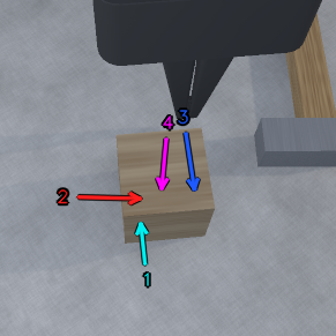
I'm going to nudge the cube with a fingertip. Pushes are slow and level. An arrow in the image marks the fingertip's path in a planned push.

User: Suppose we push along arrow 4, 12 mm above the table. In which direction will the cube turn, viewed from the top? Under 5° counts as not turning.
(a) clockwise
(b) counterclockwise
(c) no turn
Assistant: c
